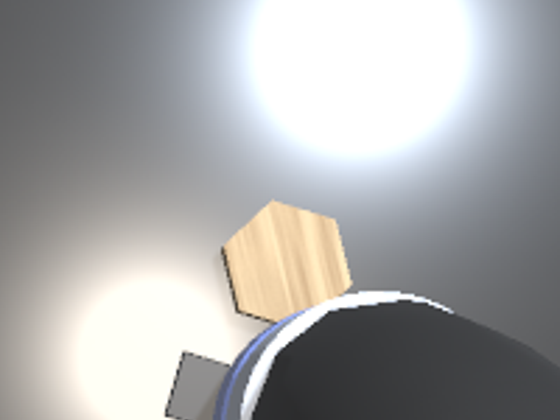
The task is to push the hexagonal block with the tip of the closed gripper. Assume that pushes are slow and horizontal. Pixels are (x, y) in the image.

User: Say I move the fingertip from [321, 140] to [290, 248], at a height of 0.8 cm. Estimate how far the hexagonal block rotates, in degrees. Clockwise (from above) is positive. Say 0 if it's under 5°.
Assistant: 0
